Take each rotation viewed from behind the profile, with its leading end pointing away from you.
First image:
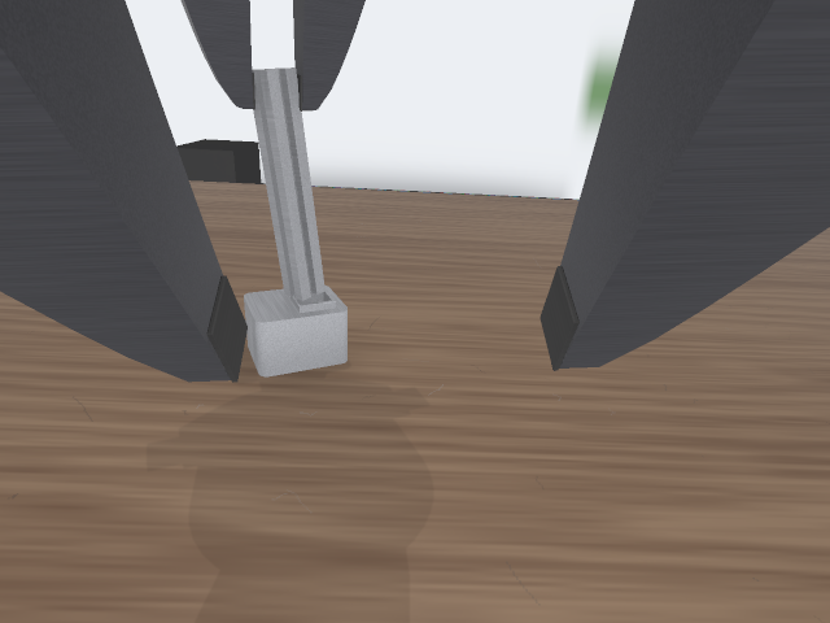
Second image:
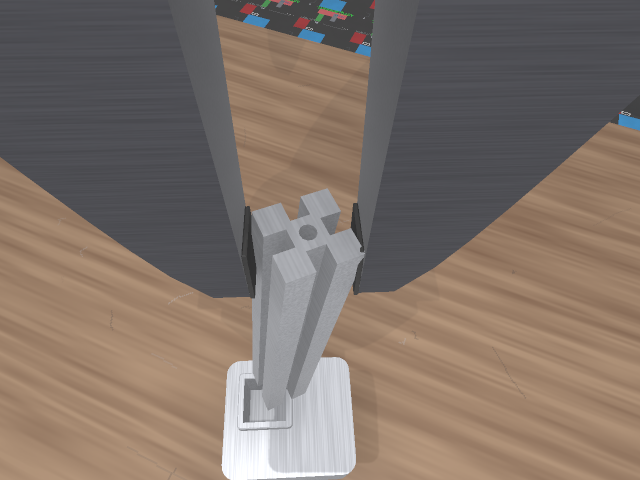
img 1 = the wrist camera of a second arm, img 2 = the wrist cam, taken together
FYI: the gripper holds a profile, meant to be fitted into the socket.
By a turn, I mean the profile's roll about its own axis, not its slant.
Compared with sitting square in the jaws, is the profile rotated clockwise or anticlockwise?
Anticlockwise
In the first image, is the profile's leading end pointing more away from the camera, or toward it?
Away
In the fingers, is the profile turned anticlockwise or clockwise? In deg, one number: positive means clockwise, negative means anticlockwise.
-23
